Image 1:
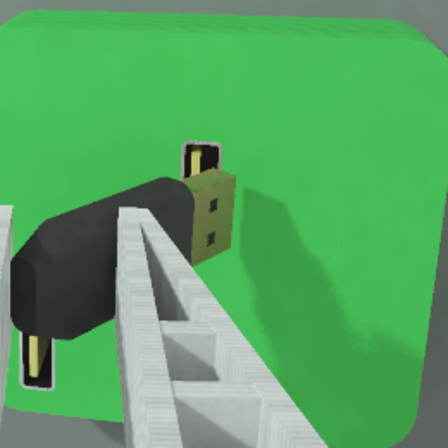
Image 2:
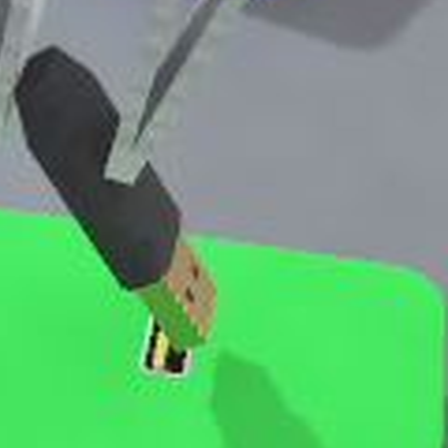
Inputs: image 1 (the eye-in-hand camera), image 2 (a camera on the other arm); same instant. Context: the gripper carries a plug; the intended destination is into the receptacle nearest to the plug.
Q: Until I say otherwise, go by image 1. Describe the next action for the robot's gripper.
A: Swing the plug's back end 34° right, pivoting on its tip. Shift the plug 3.5 mm left and 1.7 mm toward the camera. Then slide it straight in.
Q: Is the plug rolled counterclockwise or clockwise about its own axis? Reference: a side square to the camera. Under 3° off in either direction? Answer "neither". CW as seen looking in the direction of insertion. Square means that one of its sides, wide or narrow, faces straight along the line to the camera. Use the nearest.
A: Clockwise
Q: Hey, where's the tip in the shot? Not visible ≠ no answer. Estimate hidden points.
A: (222, 208)
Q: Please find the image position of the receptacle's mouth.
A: (200, 182)
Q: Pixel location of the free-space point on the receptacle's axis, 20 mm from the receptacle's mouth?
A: (195, 234)
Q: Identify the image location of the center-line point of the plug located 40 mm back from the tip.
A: (30, 292)
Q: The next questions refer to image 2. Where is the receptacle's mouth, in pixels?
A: (169, 340)
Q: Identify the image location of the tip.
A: (197, 321)
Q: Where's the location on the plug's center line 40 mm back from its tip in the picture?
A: (40, 77)
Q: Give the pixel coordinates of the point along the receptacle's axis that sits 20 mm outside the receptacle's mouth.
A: (183, 220)
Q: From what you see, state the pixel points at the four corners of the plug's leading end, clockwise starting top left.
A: (189, 298), (218, 288), (207, 344), (176, 354)
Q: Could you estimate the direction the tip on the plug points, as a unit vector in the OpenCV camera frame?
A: [0.52, 0.70, 0.49]
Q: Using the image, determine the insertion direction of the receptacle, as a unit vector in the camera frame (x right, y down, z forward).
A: [-0.04, 0.73, 0.68]
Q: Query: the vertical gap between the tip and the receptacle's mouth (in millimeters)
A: 5.6 mm
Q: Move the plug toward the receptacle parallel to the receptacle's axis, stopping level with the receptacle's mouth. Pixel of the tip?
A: (193, 353)
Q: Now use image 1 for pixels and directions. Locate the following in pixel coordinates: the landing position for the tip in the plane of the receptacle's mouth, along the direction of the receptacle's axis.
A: (222, 194)
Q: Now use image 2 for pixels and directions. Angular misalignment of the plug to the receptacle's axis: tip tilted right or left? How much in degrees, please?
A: Right, 34°
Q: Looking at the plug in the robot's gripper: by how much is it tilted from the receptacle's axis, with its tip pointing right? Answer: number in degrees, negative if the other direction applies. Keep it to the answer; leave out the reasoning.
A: 34
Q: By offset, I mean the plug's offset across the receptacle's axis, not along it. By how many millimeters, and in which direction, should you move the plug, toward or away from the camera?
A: 1.9 mm away from the camera
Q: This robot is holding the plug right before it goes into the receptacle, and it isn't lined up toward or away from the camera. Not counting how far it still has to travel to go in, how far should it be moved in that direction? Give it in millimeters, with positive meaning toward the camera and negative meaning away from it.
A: -1.9 mm
